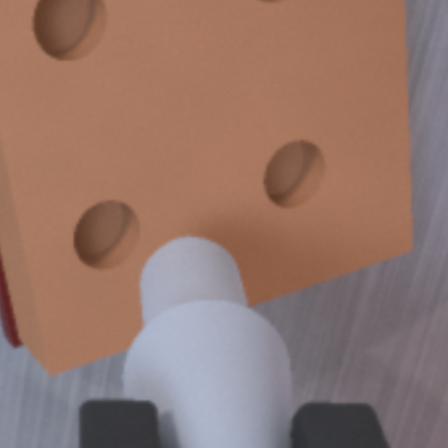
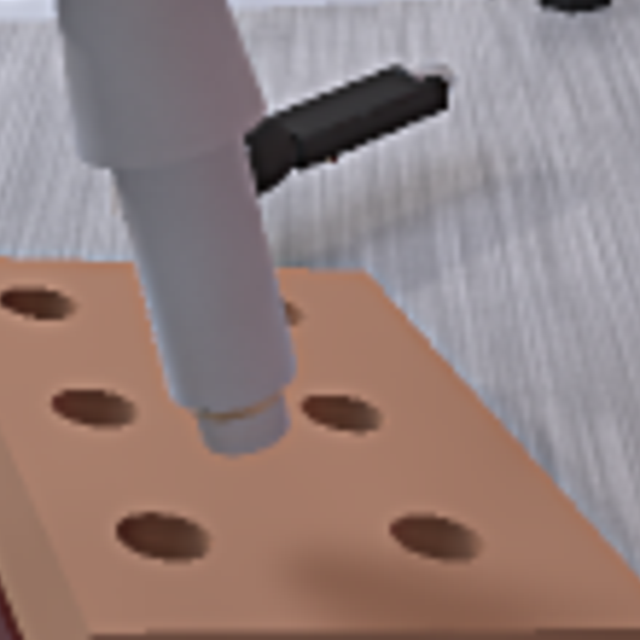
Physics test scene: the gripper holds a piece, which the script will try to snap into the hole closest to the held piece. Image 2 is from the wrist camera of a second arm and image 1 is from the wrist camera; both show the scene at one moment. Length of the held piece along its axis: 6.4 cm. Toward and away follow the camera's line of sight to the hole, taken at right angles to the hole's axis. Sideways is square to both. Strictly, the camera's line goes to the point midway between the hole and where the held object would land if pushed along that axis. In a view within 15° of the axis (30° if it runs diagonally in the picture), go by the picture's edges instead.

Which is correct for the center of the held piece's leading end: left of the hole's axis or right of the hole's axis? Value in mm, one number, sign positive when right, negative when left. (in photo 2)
6.1

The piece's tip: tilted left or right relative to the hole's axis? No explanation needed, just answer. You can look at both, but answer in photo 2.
right

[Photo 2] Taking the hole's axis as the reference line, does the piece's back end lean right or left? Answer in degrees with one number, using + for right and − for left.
-21

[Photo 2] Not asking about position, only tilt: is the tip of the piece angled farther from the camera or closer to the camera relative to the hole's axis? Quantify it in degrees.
farther, 4 degrees
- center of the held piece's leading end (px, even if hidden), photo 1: [186, 267]
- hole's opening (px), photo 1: [106, 235]
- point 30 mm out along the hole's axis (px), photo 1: [207, 320]
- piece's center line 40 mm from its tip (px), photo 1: [213, 415]
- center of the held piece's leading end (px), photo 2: [247, 433]
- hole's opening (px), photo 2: [164, 536]
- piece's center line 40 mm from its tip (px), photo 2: [148, 40]
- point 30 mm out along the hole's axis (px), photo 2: [211, 247]
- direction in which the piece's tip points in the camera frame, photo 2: [0.24, 0.91, 0.34]
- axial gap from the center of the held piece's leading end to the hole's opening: 12.0 mm
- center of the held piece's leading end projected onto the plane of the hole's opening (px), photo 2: [227, 547]
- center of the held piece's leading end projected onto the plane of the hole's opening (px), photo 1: [148, 236]
